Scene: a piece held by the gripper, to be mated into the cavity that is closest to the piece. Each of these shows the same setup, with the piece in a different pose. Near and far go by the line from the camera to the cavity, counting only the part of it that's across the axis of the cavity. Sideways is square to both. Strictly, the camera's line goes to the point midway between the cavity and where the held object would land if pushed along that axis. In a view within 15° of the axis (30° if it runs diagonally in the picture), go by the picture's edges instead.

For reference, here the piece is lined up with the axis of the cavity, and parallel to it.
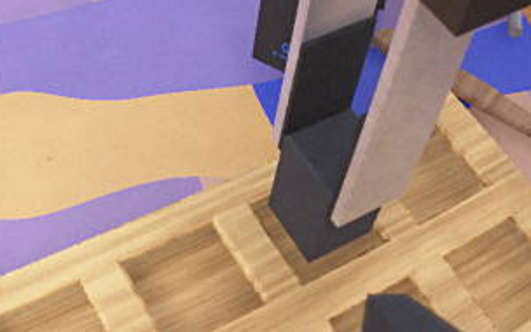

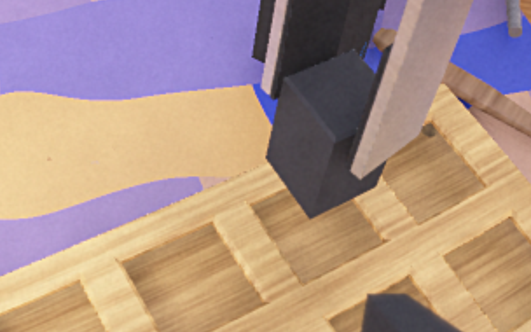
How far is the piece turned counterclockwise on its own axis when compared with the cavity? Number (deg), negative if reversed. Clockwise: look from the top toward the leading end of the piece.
0

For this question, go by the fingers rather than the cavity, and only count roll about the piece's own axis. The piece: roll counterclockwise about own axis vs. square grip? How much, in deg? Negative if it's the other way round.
-10
